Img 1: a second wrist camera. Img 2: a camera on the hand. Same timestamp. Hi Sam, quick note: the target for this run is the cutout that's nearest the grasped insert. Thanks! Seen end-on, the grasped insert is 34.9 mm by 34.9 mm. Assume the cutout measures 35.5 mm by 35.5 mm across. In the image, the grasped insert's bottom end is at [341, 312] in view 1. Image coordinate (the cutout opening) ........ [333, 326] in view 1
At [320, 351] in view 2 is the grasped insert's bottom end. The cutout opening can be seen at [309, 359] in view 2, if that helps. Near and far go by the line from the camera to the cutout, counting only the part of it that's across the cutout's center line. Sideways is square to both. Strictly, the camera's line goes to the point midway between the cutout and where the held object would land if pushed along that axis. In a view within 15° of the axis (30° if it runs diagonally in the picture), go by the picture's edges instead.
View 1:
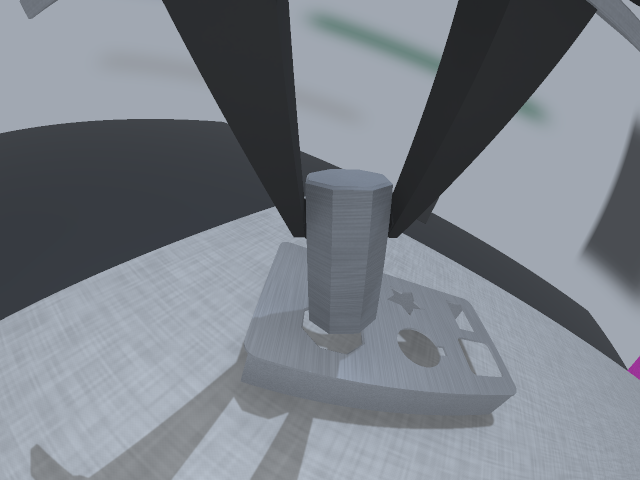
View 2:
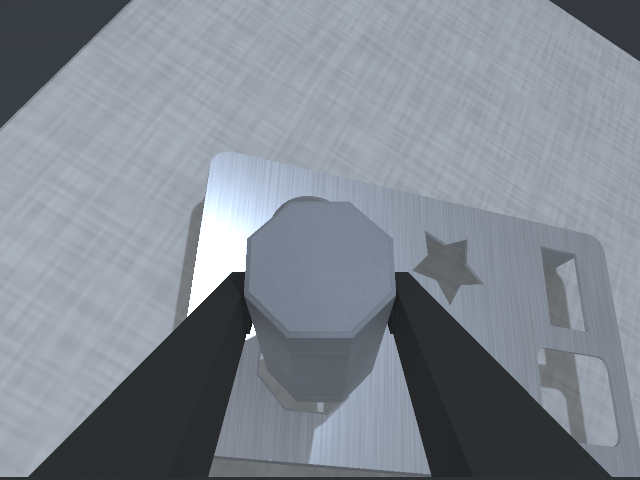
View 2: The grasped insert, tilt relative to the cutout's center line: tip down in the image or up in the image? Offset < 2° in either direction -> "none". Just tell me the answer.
none
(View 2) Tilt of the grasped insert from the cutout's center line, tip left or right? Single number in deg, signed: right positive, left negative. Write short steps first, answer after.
Tip at [320, 351]
50 mm back along its center line: [320, 299]
If it were straight, that would be at [381, 306]
The difference has a component of 57.7 px left
At about 3.47 px/mm, that's 57.7 / 3.47 = 16.6 mm
Its rear end leans asin(16.6 / 50) = 19° that way, so its tip points right
Answer: 19
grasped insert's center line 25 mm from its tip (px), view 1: [344, 274]
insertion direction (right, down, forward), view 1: [-0.33, 0.84, 0.43]
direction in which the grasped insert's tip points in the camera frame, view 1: [0.00, 0.90, 0.44]
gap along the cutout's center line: 11.5 mm
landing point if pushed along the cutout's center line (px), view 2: [309, 359]
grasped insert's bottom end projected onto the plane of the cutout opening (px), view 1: [333, 326]
